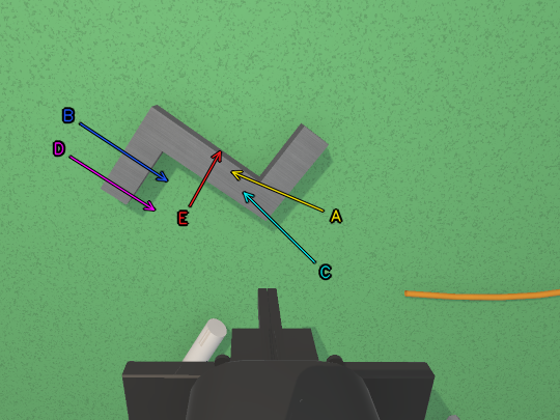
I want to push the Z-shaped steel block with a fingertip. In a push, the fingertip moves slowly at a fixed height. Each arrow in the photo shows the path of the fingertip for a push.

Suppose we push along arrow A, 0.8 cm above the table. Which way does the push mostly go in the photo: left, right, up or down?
left

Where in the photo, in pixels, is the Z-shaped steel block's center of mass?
[212, 164]

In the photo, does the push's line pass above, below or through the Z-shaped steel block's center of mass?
Through it

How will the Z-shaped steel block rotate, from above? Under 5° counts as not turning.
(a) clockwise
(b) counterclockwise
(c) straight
c
